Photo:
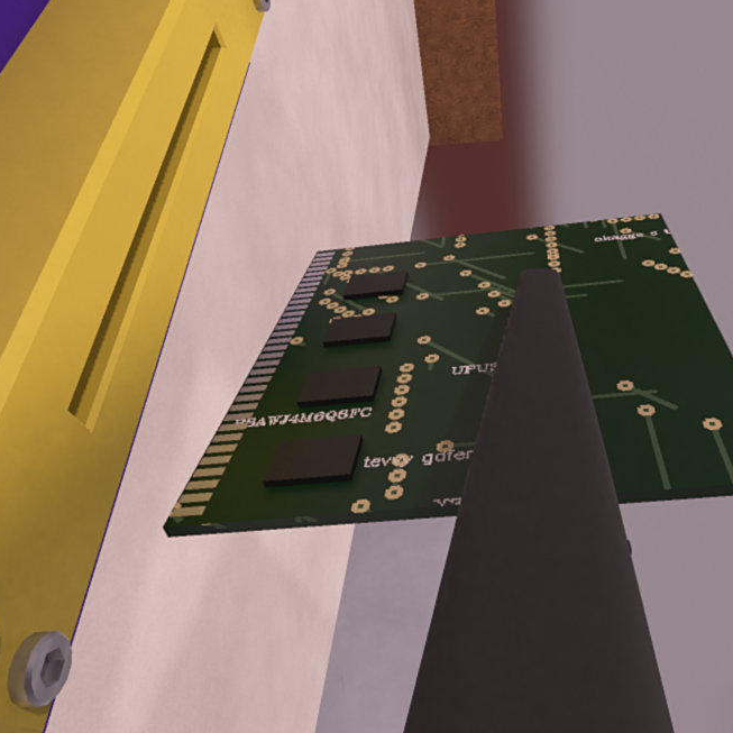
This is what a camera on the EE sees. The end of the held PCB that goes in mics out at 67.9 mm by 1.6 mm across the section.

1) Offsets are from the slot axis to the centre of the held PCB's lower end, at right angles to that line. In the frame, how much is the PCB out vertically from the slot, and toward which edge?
24.6 mm, toward the bottom edge

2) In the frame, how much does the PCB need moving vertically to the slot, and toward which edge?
24.6 mm, toward the top edge

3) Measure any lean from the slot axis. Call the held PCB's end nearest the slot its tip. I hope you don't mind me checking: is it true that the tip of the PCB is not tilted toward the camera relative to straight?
Yes

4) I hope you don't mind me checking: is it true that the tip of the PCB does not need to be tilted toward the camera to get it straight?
No

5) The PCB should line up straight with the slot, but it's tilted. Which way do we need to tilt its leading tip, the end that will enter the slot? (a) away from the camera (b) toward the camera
b

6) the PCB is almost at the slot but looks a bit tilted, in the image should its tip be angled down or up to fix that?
its tip should be angled up.

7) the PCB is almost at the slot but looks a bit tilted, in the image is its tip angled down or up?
its tip is angled down.

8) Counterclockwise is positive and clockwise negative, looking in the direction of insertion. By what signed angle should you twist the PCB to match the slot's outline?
+22°

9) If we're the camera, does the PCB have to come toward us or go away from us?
toward us
